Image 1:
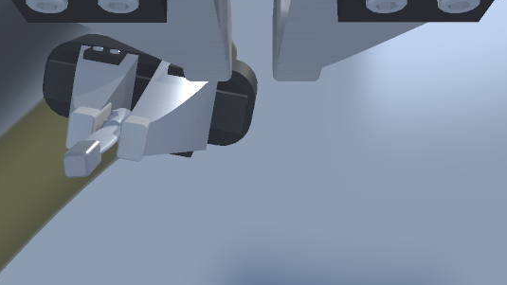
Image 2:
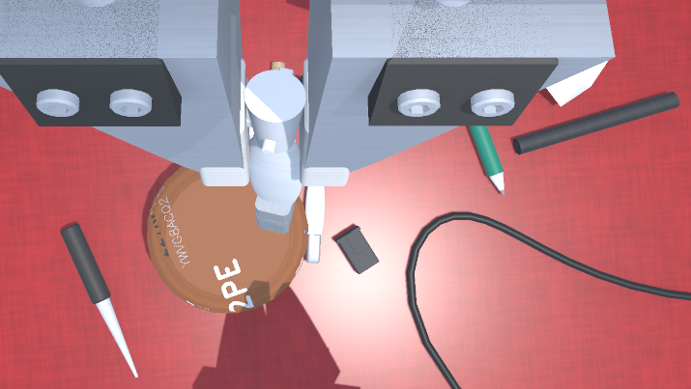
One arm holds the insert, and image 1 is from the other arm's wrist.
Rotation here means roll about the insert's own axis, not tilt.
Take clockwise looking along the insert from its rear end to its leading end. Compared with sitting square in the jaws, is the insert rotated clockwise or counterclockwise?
clockwise
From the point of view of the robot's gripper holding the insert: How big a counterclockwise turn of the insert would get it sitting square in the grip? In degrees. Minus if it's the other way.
14.2
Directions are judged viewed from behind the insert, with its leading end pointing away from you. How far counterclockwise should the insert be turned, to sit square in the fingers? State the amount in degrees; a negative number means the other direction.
14.2
